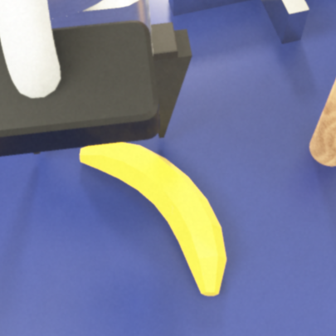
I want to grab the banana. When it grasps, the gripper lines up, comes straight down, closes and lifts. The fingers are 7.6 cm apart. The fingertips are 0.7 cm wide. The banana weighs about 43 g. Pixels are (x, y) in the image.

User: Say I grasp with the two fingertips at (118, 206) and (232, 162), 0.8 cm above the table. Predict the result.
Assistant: It's held firmly, and lifts cleanly.
